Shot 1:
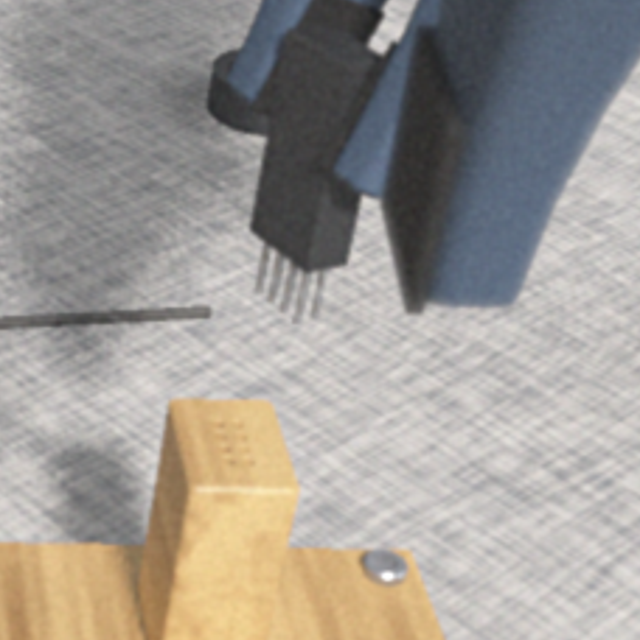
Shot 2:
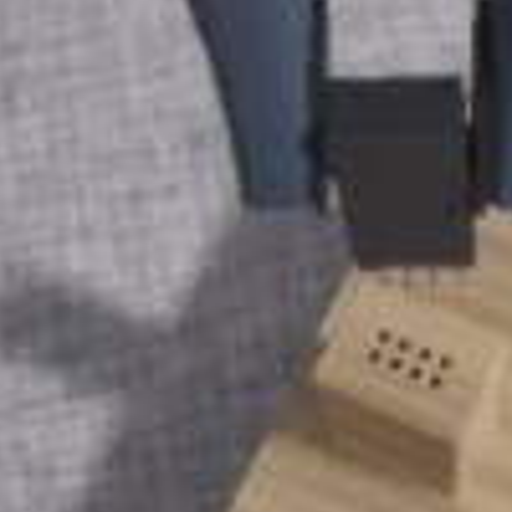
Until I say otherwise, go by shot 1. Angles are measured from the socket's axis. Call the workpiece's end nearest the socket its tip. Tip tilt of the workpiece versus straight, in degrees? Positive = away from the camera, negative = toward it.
-3.9°
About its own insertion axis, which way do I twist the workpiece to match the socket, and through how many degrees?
Clockwise, through 24.4 degrees.
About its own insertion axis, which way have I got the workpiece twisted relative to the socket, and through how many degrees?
Counterclockwise, through 24.4 degrees.
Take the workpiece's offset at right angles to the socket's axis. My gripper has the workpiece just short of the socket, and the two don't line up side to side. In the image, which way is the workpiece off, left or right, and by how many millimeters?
Right, 3.1 mm
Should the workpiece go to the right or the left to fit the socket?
It should go to the left.
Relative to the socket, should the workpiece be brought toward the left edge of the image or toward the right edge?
It should be brought toward the left edge.
